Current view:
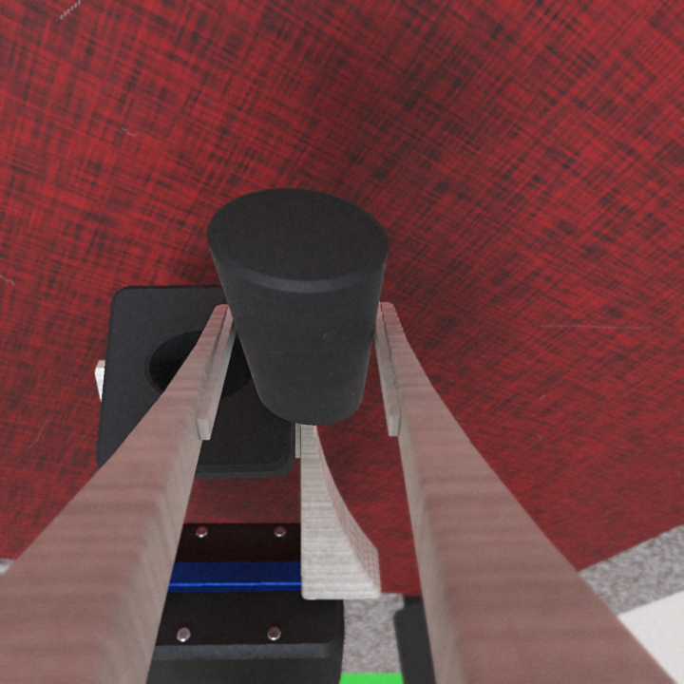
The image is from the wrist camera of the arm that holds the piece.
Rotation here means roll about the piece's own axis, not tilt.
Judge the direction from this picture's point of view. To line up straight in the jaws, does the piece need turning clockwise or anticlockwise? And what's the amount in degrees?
9 deg anticlockwise

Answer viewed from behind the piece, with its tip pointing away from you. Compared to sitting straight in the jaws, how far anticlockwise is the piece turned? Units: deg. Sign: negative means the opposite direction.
-9

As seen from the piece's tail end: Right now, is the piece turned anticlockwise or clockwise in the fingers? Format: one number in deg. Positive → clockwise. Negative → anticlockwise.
9

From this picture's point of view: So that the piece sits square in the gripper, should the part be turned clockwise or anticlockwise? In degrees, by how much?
9 deg anticlockwise

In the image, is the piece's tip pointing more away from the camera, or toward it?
away
